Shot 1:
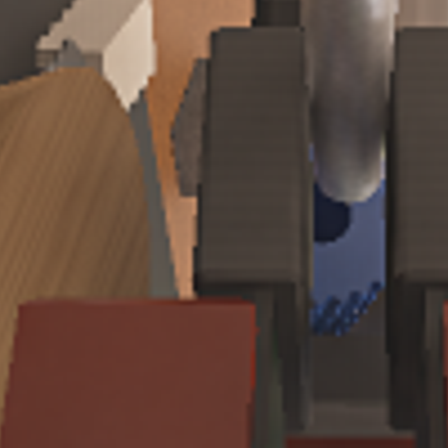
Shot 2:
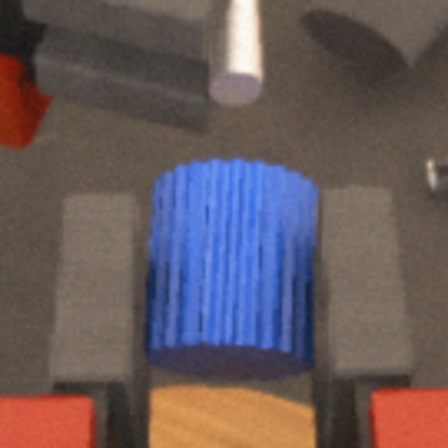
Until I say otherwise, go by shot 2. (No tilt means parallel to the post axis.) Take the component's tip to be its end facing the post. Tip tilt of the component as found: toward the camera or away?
As found, the tip is tilted 12° toward the camera.

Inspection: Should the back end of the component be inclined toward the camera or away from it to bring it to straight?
The back end should be inclined 12° toward the camera.

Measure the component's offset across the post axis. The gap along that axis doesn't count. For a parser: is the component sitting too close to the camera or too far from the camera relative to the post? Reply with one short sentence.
It is too far from the camera.

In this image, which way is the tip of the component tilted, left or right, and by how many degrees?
Right, 5 degrees

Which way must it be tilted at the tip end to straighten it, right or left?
left
